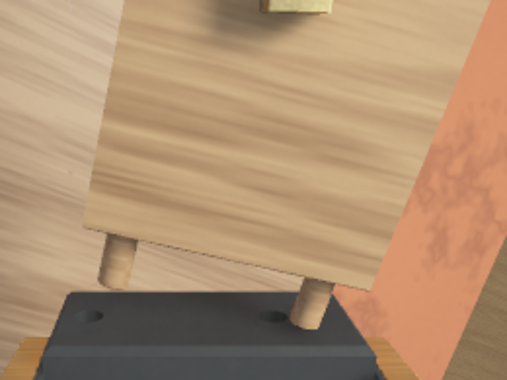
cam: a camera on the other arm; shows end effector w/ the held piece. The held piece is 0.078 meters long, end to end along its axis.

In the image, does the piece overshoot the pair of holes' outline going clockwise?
No.
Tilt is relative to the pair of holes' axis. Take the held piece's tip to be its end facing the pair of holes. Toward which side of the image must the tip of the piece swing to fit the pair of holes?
Right
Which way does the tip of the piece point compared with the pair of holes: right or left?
Left
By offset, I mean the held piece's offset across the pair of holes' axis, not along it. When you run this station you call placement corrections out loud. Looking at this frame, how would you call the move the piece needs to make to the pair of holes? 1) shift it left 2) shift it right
1
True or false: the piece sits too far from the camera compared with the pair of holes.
False
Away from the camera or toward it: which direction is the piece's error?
Toward the camera.
